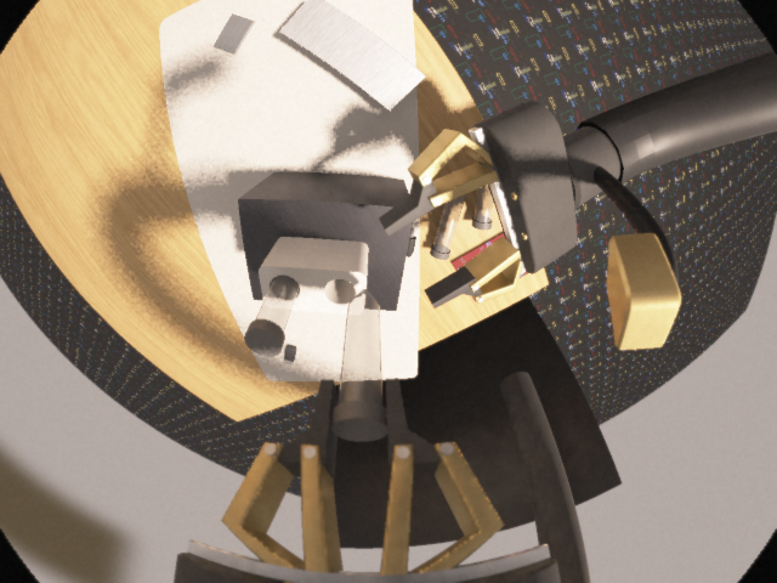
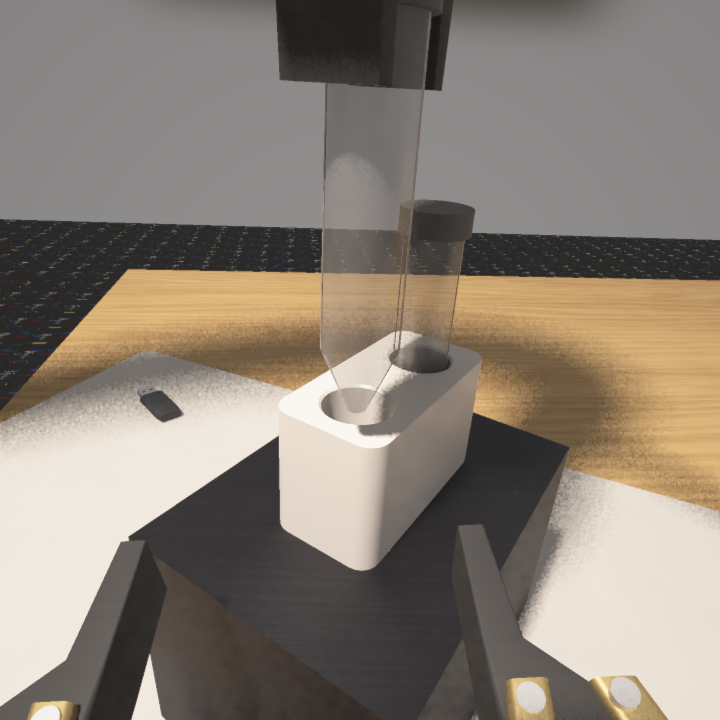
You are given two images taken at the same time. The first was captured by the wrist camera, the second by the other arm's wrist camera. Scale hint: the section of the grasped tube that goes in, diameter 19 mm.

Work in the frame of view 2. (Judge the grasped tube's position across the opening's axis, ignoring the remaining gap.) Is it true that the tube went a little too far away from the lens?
No
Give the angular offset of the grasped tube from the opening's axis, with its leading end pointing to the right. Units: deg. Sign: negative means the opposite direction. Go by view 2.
0
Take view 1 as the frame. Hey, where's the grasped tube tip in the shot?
(364, 291)
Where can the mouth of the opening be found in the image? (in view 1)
(339, 293)
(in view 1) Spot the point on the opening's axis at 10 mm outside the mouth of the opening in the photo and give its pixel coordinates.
(338, 302)
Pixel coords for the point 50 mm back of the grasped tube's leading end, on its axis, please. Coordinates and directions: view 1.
(362, 352)
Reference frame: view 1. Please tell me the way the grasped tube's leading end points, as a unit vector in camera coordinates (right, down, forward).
[-0.04, -0.60, 0.80]
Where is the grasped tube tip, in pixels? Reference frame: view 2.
(356, 408)
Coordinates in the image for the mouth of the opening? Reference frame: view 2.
(357, 403)
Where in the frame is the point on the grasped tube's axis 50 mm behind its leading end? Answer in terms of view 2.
(367, 206)
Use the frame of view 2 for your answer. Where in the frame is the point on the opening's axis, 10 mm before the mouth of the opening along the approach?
(359, 373)
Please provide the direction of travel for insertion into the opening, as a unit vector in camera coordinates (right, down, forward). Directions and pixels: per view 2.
[-0.05, 0.89, 0.45]
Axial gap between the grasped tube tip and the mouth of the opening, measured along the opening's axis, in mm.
10 mm
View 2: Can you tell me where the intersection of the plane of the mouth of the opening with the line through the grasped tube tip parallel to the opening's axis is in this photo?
(354, 441)
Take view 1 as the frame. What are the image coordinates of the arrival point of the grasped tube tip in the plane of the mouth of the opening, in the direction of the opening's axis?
(365, 282)
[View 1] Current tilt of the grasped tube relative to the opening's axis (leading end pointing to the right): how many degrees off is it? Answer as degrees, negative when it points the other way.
0
